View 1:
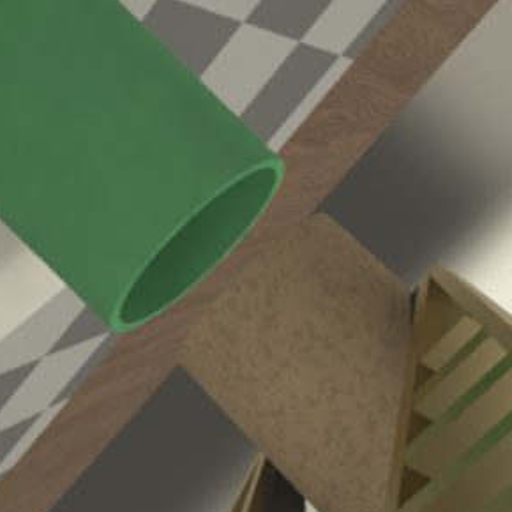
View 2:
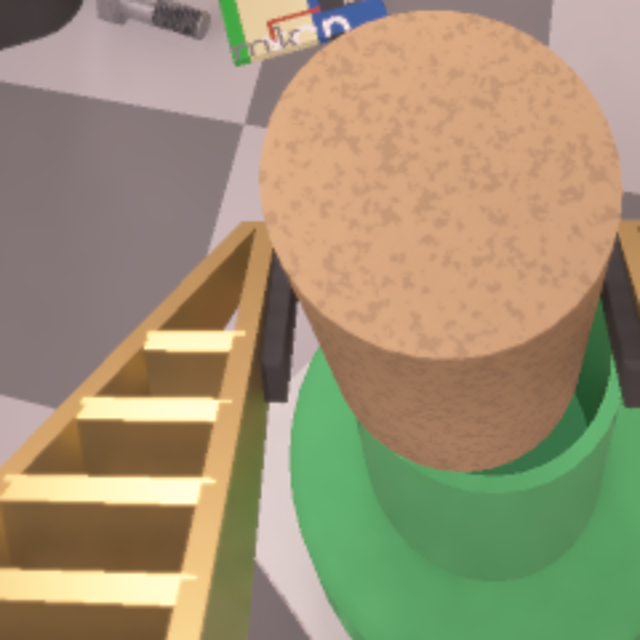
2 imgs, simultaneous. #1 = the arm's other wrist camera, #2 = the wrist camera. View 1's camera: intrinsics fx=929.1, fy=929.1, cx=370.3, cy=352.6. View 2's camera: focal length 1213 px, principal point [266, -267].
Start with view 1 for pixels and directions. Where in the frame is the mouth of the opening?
[200, 247]

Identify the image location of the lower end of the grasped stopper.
[254, 289]

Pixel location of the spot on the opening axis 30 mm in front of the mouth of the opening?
[369, 414]

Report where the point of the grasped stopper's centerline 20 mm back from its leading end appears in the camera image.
[371, 404]

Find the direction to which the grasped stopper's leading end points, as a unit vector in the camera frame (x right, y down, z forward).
[-0.71, -0.70, 0.05]

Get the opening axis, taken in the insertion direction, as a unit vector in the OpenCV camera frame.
[-0.71, -0.70, 0.02]

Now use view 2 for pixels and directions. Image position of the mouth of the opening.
[480, 332]

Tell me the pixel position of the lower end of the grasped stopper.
[452, 328]

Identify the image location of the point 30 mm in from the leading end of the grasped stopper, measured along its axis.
[439, 201]

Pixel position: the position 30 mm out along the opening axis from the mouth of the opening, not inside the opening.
[479, 207]

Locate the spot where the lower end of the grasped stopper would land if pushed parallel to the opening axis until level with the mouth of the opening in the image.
[453, 361]

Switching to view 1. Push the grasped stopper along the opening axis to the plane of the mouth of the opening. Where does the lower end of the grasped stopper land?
[200, 236]

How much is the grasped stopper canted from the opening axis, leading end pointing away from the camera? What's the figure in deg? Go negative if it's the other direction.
+2

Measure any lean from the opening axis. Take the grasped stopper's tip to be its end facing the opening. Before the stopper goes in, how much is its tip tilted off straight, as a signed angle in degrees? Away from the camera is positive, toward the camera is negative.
+2°

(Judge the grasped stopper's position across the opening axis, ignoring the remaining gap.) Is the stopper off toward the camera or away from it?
toward

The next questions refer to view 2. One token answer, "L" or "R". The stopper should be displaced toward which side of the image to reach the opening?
R

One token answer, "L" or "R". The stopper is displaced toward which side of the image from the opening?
L

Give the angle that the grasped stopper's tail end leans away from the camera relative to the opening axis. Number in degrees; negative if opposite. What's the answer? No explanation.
-1
